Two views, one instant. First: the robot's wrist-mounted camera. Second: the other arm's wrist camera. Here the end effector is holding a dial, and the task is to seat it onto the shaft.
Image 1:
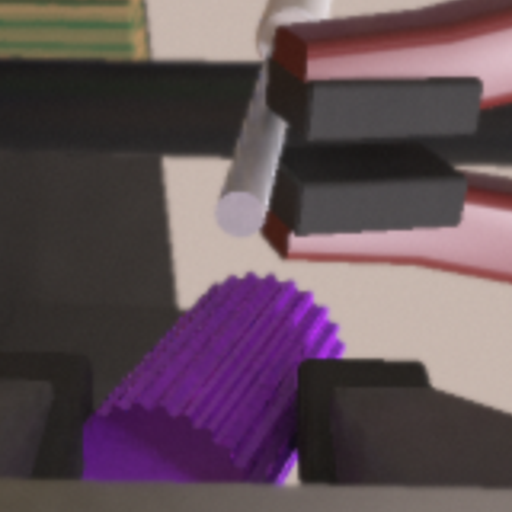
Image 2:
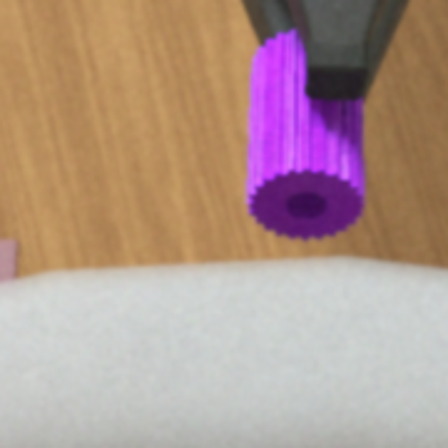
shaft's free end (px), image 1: [239, 214]
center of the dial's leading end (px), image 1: [266, 347]
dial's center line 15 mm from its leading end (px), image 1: [201, 434]
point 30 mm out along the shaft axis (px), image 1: [199, 358]
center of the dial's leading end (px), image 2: [306, 205]
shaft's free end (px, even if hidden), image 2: [335, 368]
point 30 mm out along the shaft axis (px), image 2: [339, 147]
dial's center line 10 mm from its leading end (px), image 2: [306, 143]
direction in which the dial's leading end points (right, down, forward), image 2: [-0.02, 0.87, -0.49]
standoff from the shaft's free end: 20 mm
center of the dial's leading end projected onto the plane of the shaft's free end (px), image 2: [302, 356]
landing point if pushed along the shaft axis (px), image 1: [283, 255]
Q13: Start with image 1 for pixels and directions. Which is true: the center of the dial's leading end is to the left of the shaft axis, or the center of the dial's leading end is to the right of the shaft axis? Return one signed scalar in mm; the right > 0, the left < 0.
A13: +5
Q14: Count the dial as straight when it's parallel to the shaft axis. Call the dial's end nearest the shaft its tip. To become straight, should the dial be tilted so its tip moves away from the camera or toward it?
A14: It should be tilted so its tip moves away from the camera.
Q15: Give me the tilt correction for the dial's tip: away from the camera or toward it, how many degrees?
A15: Away from the camera, 3.1°
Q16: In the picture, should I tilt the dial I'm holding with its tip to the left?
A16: Yes
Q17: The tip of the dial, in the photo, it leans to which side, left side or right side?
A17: right
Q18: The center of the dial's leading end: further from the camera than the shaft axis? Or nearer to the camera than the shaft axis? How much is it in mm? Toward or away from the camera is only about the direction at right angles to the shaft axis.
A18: 3 mm further
